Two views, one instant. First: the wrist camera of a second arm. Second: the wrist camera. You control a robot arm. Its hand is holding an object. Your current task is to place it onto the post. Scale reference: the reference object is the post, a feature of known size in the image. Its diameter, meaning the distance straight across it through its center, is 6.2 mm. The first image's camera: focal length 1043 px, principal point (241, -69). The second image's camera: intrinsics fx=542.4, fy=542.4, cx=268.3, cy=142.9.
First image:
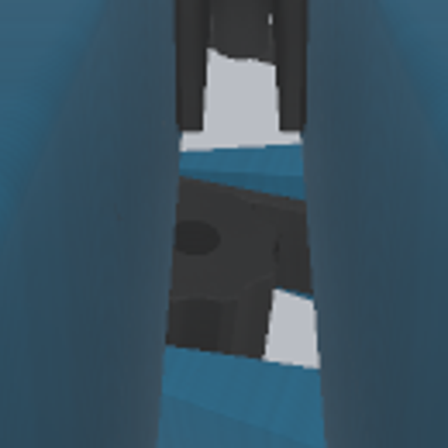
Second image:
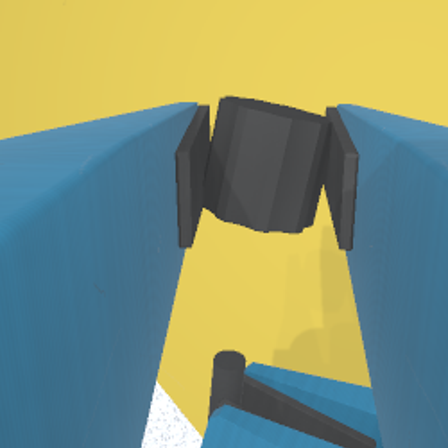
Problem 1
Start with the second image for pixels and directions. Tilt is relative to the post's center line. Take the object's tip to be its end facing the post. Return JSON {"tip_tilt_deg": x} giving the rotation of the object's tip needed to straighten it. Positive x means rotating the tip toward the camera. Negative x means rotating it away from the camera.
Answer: {"tip_tilt_deg": -5}
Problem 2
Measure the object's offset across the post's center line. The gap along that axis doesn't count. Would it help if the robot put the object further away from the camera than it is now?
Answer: No
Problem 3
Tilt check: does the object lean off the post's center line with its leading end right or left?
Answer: Left
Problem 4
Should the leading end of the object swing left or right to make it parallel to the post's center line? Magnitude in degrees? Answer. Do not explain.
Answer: Right, 6 deg
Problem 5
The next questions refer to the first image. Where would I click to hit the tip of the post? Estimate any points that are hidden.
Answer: (241, 43)
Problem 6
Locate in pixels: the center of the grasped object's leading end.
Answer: (193, 237)
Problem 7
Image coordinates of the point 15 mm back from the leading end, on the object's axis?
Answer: (182, 331)
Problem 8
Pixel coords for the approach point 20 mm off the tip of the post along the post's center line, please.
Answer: (241, 185)
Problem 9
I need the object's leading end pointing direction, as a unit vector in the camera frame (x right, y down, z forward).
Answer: [0.11, -0.91, -0.39]
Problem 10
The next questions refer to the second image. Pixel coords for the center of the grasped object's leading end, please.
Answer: (255, 212)
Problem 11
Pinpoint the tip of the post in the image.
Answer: (229, 359)
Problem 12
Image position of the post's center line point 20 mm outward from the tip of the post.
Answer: (239, 263)
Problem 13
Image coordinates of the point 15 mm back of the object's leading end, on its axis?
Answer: (273, 134)
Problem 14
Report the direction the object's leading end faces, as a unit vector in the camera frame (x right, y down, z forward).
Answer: [-0.22, 0.96, 0.16]
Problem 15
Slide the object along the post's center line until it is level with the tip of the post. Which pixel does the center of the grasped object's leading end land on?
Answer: (241, 343)
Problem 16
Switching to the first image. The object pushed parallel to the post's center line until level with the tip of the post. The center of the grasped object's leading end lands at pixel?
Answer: (188, 43)
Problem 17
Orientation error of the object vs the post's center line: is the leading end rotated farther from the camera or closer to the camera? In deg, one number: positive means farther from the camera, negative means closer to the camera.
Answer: 4
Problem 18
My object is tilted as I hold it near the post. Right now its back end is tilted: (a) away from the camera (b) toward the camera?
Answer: b
